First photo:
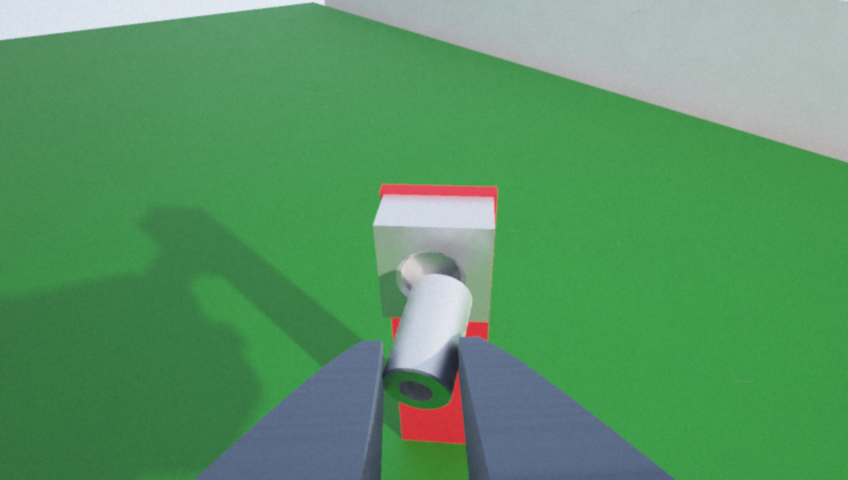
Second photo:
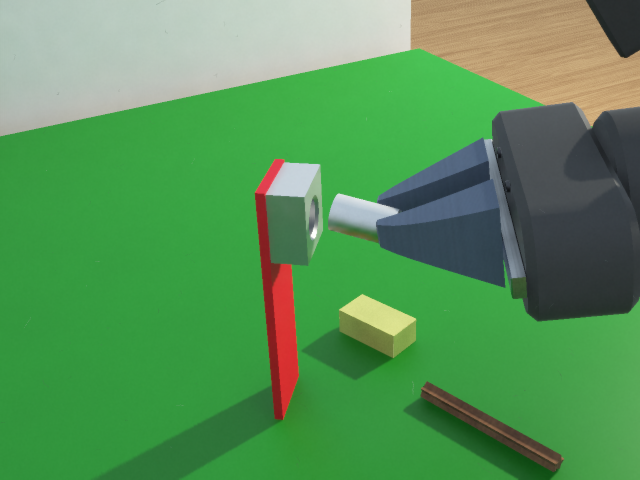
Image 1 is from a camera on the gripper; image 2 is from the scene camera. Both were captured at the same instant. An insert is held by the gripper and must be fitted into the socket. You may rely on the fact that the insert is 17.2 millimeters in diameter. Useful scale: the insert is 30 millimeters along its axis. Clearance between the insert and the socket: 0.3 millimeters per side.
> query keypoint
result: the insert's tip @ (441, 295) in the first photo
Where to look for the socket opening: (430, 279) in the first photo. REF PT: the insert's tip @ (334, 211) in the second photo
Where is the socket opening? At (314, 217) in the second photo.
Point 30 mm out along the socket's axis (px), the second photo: (379, 222)
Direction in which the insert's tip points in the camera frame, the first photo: [0.23, -0.66, 0.71]
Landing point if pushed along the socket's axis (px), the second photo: (315, 210)
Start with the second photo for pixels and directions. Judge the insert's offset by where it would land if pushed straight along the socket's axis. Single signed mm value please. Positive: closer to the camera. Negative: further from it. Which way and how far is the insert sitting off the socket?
-2.6
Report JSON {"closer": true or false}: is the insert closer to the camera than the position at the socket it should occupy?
{"closer": false}
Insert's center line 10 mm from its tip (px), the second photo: (355, 217)
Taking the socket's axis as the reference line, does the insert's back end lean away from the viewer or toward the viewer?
Toward
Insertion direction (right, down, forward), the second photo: [-0.98, -0.07, 0.21]
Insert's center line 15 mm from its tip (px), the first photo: (429, 340)
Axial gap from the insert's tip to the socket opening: 8.7 mm
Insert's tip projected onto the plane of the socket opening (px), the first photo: (443, 275)
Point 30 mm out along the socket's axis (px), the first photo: (419, 358)
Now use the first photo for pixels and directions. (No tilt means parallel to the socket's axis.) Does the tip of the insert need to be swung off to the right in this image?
No.
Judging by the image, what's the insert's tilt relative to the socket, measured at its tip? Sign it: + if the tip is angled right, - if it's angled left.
7°
